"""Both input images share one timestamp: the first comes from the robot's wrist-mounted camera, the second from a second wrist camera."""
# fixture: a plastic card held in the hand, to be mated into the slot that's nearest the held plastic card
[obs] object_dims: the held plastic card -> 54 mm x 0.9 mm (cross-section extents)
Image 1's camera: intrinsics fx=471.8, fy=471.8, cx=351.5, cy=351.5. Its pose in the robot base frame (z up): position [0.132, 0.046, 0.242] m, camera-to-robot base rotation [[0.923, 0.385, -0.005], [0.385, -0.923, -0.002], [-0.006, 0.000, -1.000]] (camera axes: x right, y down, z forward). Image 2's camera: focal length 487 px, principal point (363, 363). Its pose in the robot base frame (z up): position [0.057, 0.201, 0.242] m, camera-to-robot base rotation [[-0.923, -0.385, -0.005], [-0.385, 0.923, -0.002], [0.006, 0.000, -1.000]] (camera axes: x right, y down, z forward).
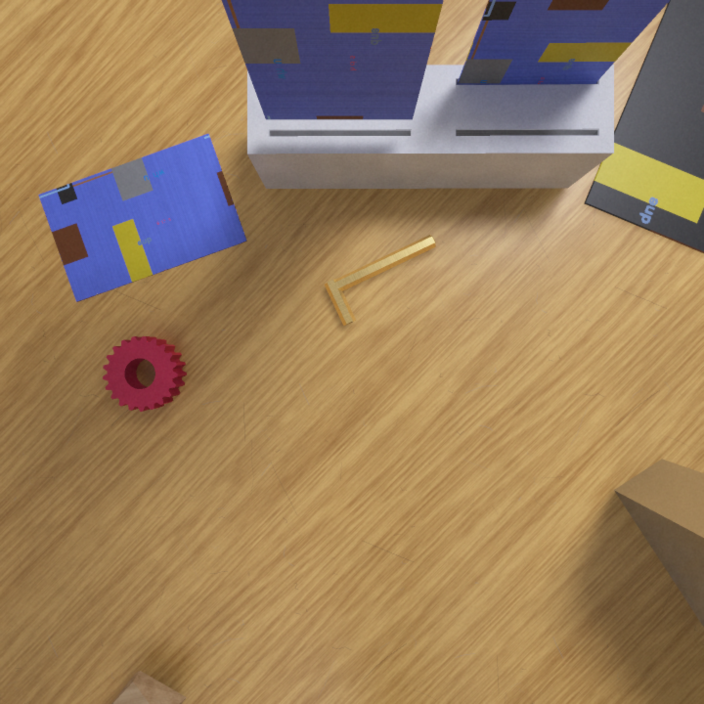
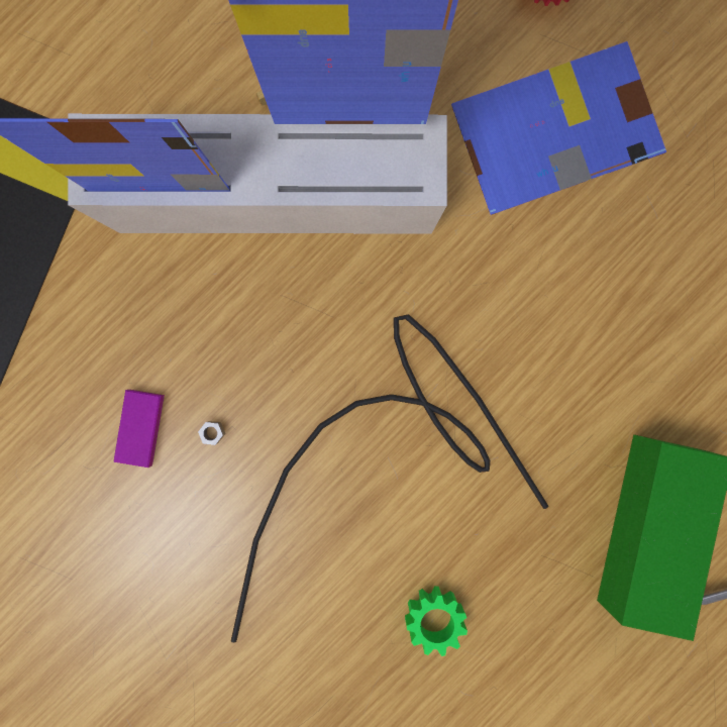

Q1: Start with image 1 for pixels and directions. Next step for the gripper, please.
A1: It's lined up and straight, so slide it straight in.
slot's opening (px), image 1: (340, 132)
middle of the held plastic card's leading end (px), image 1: (339, 118)
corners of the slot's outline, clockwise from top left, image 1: (270, 130), (410, 130), (410, 135), (270, 135)
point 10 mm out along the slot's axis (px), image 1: (339, 120)
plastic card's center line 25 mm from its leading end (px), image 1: (337, 79)
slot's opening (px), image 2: (350, 135)
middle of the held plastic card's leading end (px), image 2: (350, 123)
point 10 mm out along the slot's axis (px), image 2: (350, 122)
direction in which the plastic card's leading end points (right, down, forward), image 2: [0.00, 0.00, 1.00]
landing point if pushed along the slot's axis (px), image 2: (350, 136)
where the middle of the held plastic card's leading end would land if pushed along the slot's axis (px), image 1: (340, 132)
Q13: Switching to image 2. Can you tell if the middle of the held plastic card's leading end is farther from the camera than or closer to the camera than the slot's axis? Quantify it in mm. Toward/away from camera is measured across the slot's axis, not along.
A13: 0.4 mm closer
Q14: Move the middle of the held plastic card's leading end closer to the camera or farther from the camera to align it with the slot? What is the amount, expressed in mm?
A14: 0.4 mm farther
